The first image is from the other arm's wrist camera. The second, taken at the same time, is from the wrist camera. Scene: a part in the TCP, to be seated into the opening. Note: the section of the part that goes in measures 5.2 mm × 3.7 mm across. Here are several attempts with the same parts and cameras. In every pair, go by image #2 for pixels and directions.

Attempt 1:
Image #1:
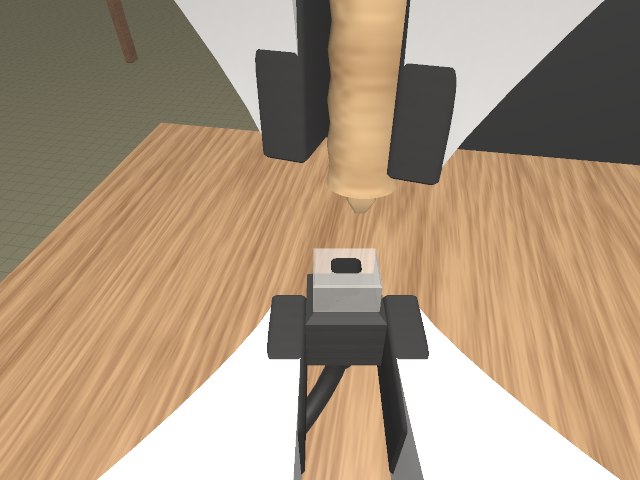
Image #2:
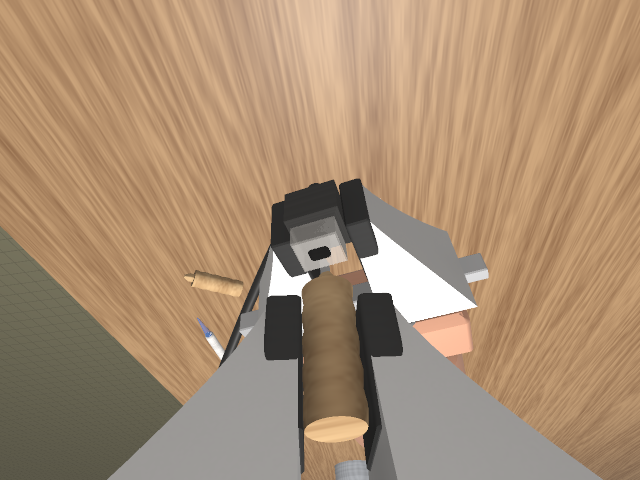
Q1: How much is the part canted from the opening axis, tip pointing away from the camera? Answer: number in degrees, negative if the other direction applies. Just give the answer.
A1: +1
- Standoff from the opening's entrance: 10.8 mm

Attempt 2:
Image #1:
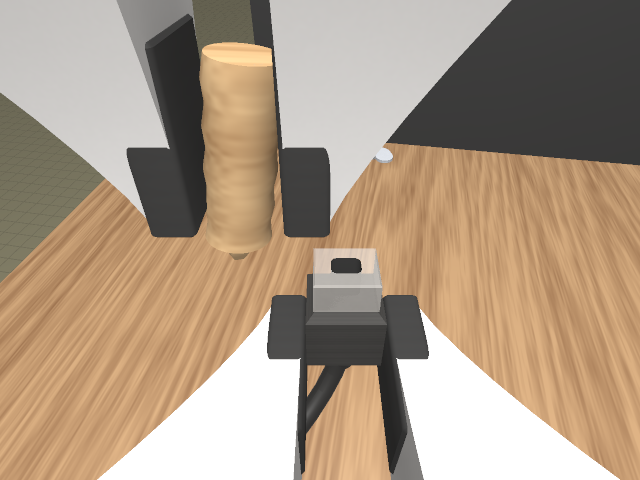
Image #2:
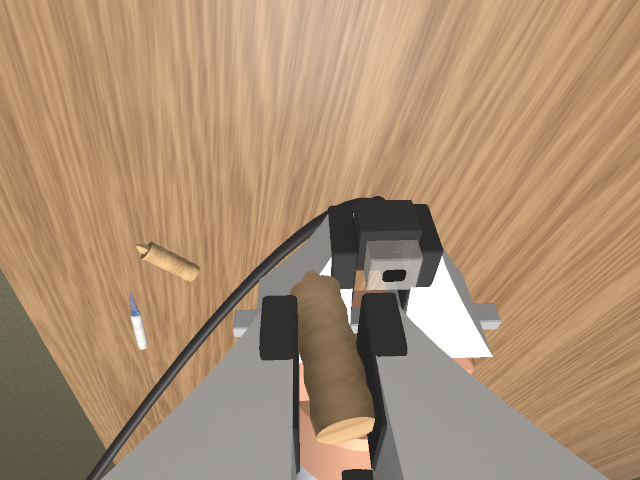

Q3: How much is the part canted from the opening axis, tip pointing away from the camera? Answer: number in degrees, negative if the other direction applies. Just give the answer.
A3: -3
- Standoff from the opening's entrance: 0.3 mm

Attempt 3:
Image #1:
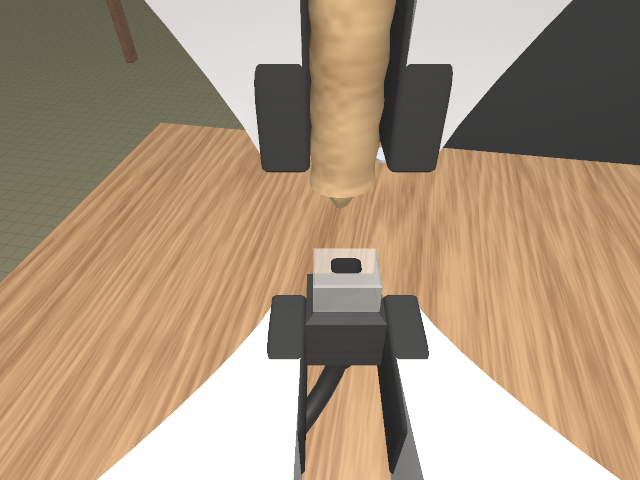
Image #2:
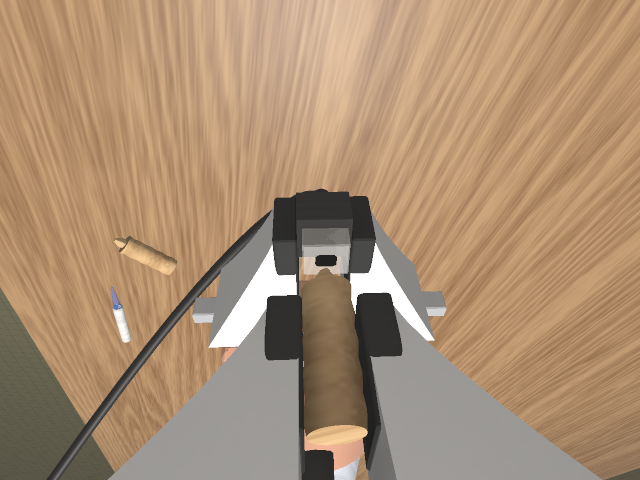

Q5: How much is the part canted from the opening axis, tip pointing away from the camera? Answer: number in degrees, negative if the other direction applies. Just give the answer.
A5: -4
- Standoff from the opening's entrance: 9.7 mm
